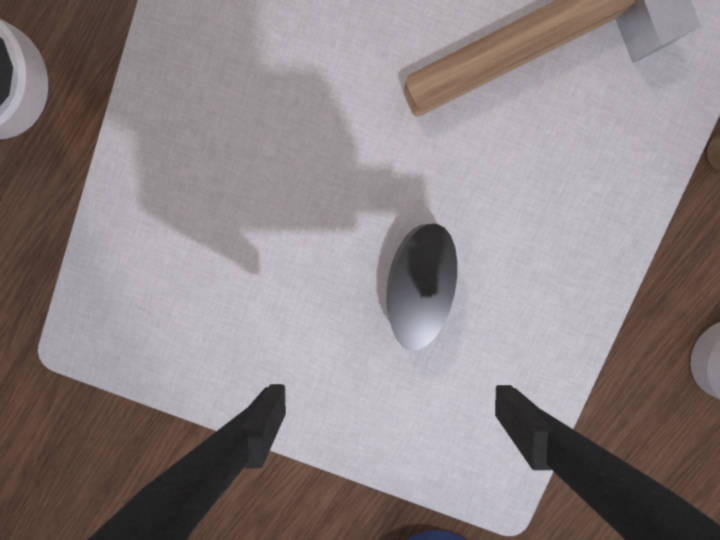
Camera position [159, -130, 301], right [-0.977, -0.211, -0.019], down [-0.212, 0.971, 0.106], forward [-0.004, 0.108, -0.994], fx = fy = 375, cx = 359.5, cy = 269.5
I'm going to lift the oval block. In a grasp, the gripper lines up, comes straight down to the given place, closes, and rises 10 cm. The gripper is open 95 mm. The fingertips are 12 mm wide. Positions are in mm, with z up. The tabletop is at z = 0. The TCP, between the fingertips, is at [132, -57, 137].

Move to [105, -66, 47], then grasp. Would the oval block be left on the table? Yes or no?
Yes

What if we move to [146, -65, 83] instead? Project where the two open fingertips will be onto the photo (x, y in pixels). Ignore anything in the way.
[284, 340] and [444, 341]

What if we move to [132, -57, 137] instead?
[285, 399] and [495, 399]

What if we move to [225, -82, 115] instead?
[124, 294] and [311, 294]

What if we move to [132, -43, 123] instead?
[287, 411] and [478, 412]
